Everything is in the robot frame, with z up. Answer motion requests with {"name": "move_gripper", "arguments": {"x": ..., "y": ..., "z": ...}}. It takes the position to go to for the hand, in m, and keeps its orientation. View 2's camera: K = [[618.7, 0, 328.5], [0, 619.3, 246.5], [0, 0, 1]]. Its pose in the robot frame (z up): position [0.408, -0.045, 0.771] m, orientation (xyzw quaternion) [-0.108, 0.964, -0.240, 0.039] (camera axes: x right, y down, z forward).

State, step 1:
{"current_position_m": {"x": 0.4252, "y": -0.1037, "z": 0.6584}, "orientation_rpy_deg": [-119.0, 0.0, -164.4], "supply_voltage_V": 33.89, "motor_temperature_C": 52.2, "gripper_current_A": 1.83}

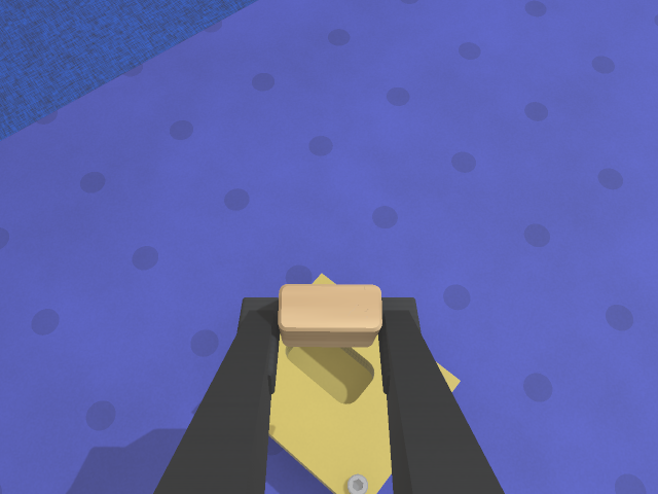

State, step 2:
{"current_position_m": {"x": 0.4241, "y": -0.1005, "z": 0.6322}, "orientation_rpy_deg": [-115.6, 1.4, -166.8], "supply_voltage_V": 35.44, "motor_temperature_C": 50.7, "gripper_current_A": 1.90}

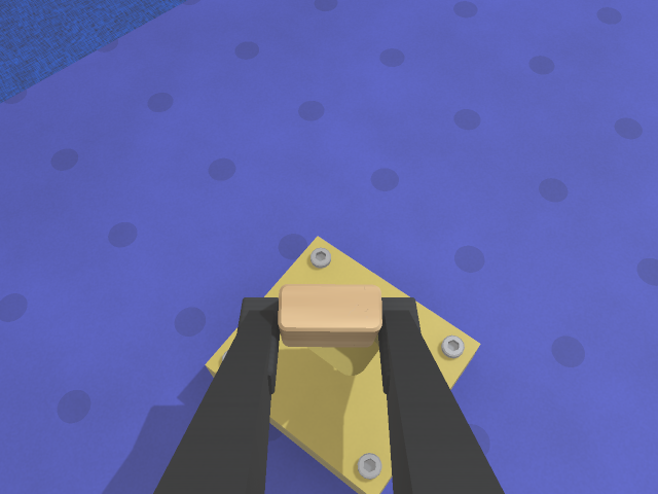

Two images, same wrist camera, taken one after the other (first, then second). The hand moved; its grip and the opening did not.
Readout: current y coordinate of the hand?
-0.1005

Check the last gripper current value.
1.90 A
